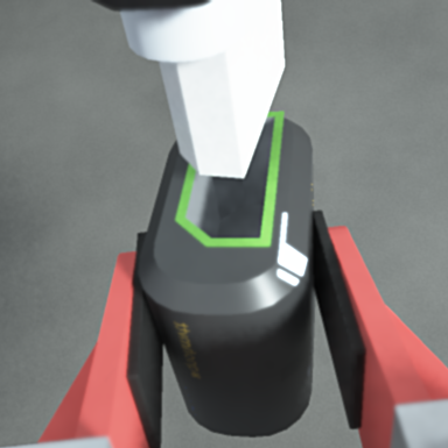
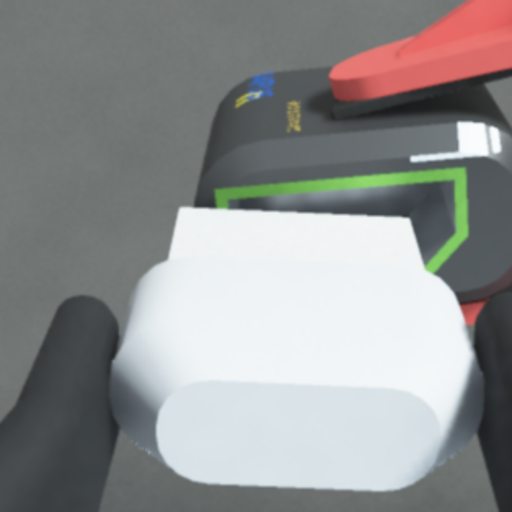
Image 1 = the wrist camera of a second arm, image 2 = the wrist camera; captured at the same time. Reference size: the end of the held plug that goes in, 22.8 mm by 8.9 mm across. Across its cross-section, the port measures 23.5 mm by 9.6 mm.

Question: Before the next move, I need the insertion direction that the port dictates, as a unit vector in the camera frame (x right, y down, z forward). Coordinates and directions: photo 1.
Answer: [0.15, 0.64, 0.75]
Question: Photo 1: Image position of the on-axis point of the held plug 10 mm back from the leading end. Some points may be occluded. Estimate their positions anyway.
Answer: (221, 46)
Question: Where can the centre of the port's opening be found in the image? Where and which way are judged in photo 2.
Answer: (343, 232)
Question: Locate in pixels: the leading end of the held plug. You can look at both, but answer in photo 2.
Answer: (292, 253)
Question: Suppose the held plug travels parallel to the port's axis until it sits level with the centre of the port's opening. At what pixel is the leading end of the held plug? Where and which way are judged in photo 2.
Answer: (292, 237)
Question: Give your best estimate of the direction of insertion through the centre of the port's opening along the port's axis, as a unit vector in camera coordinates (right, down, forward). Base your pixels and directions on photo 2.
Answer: [0.02, -0.40, 0.91]
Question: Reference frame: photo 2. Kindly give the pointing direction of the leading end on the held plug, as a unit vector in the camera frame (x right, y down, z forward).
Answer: [0.00, -0.40, 0.92]
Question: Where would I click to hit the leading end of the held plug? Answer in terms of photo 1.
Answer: (231, 117)
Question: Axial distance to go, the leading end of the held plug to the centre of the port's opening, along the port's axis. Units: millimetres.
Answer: 4.7 mm
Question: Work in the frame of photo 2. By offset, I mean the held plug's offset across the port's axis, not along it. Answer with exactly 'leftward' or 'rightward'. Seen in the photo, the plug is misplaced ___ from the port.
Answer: leftward
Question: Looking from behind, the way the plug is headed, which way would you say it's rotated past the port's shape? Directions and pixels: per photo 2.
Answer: Clockwise.
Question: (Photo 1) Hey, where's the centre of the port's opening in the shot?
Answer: (231, 173)
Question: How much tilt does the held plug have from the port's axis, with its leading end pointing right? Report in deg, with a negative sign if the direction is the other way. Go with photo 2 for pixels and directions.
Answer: -1
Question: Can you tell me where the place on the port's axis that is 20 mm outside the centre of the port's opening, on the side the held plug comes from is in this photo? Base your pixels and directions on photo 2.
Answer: (352, 311)
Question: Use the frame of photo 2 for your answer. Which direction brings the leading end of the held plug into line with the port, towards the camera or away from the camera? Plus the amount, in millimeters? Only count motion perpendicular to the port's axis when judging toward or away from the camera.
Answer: 0.2 mm towards
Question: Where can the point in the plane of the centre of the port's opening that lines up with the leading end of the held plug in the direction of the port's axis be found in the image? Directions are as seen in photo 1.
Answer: (236, 146)
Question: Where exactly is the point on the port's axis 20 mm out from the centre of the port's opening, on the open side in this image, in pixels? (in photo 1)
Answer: (208, 26)
